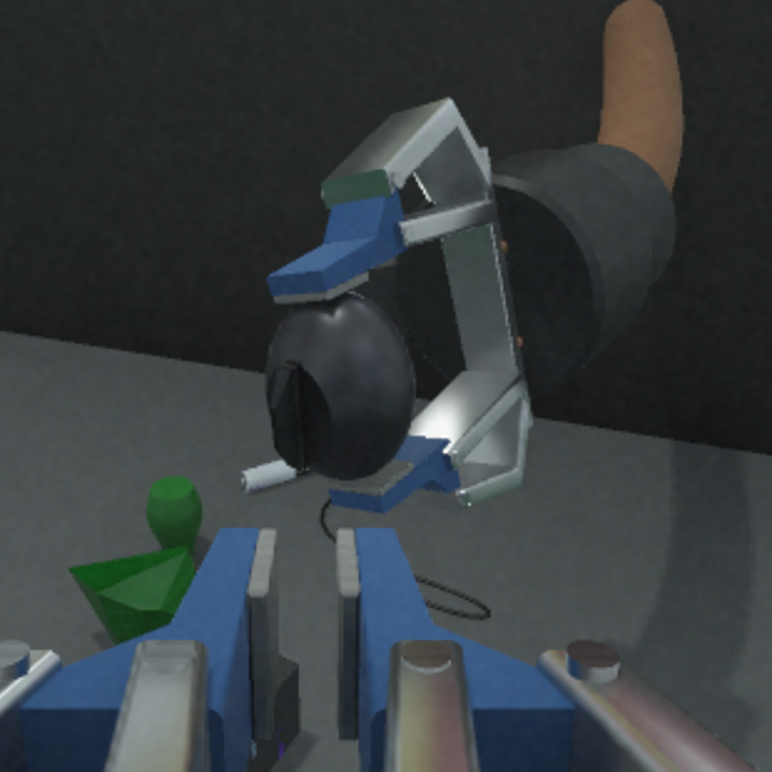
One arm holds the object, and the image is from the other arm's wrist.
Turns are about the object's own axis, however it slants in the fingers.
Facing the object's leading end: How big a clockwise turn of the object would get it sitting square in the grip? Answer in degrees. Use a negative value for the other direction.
-15
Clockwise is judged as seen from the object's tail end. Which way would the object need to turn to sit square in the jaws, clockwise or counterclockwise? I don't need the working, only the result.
clockwise
